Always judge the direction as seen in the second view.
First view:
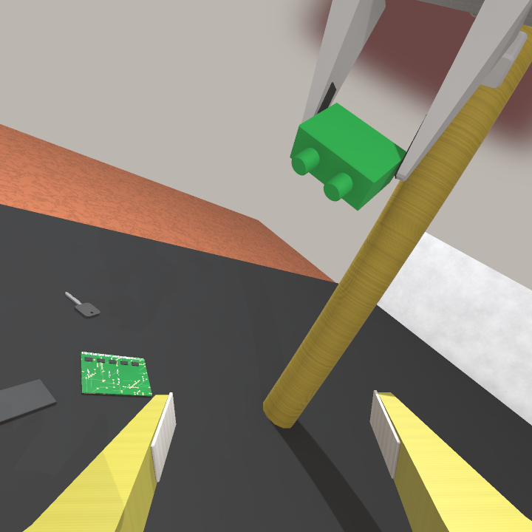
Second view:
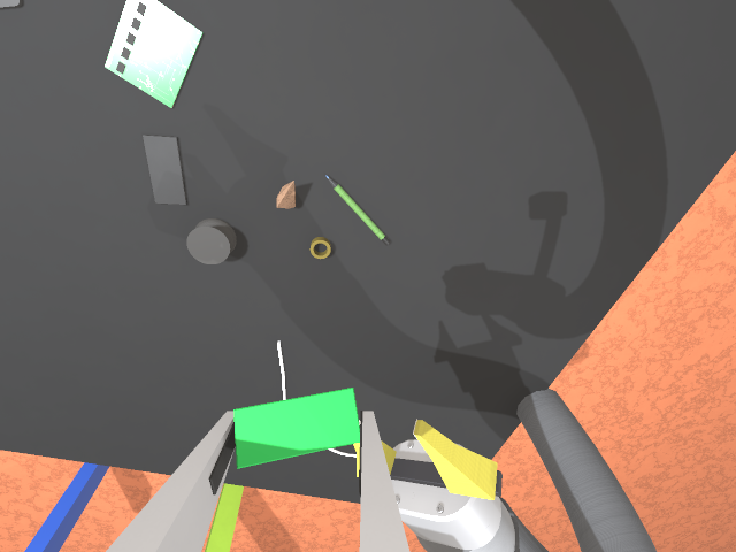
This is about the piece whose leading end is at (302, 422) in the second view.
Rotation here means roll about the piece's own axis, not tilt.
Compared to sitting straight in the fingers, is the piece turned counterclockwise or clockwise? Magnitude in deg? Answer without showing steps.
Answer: 10.5° counterclockwise
